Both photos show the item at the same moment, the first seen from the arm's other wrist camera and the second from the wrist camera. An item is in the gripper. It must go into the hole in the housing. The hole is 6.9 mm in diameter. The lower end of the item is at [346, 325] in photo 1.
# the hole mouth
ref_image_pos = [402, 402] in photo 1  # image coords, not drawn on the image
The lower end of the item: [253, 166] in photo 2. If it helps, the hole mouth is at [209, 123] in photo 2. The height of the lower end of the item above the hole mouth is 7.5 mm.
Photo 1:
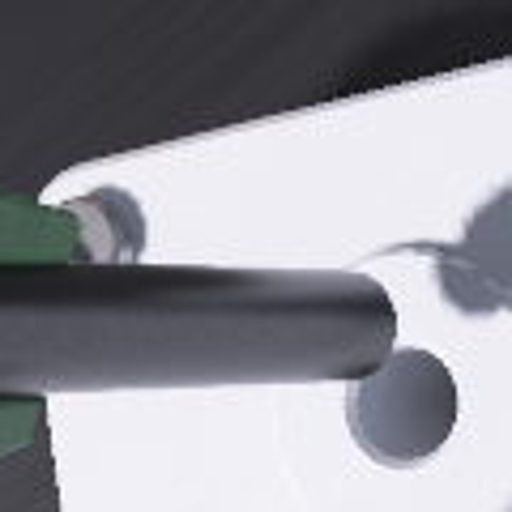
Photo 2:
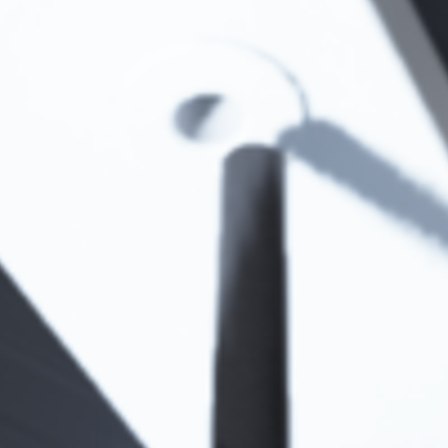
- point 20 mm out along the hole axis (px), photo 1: [232, 399]
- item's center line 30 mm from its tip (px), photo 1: [92, 327]
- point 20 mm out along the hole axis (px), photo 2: [204, 271]
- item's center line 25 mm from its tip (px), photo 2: [251, 391]
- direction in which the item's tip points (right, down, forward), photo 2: [0.00, -0.60, 0.80]
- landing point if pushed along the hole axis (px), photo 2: [253, 115]
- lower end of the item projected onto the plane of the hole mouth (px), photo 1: [406, 329]
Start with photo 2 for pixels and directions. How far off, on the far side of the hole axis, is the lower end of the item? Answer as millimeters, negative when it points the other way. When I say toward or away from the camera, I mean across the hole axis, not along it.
-1
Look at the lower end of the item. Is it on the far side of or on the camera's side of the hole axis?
camera's side
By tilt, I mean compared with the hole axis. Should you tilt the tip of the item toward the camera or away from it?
away
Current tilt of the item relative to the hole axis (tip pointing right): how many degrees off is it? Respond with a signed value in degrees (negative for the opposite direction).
1
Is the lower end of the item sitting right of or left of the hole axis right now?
right
